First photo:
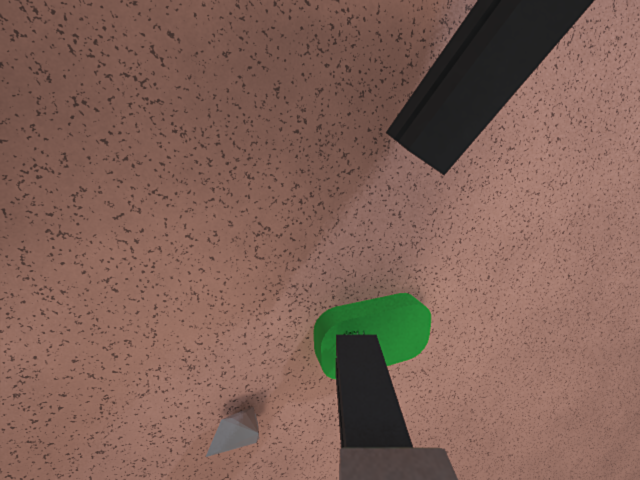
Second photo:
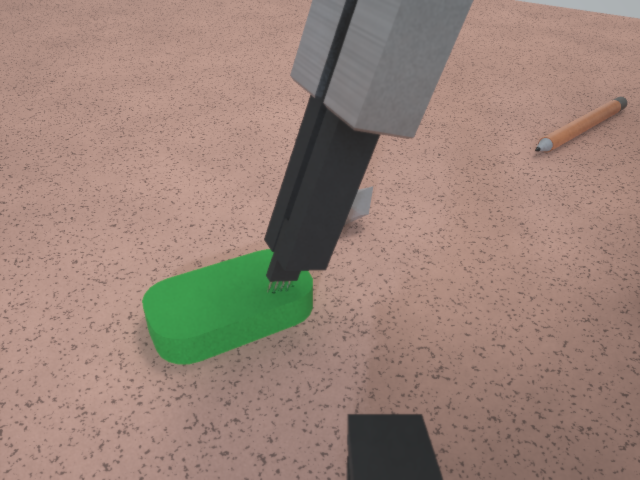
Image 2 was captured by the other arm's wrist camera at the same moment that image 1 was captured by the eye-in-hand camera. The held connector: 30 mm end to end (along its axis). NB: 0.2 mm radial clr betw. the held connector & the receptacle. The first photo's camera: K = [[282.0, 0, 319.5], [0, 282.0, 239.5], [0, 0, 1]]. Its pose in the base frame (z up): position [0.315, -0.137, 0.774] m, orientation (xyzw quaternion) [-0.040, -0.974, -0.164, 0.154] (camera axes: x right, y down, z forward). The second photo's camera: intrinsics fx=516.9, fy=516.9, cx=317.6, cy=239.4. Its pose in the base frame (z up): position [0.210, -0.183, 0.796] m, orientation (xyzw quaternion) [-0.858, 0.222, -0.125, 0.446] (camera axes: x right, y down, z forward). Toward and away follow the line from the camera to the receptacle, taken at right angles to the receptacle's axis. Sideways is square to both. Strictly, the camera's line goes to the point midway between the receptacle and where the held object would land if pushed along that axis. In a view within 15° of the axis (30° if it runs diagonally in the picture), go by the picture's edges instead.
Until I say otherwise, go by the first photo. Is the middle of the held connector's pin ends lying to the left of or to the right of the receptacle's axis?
right
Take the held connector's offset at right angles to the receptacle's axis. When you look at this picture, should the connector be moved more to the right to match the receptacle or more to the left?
left
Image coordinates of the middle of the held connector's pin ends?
(355, 331)
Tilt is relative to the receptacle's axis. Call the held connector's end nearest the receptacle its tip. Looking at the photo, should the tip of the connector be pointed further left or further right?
It should be pointed further left.
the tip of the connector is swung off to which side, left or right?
right
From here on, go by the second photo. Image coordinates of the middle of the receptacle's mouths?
(283, 288)
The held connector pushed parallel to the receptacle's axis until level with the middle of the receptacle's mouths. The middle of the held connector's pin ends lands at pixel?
(277, 294)
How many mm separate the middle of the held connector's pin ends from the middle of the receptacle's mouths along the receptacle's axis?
1 mm
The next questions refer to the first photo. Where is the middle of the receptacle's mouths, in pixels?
(347, 334)
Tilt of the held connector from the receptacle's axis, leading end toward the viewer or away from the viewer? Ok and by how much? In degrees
12° away
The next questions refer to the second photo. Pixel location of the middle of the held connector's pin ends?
(277, 291)
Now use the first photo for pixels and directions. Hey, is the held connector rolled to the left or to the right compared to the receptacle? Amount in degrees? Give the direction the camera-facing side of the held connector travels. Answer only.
2° right
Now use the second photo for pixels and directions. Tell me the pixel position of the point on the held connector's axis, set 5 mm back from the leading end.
(281, 280)
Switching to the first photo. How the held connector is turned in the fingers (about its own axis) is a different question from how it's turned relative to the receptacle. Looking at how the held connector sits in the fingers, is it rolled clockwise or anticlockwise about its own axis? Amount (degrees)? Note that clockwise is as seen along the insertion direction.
0°
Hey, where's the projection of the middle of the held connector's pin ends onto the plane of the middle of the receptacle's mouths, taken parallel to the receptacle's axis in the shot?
(353, 329)
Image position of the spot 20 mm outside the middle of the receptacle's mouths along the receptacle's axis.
(367, 364)
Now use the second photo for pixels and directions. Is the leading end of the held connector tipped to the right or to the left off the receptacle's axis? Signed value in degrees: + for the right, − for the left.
-18
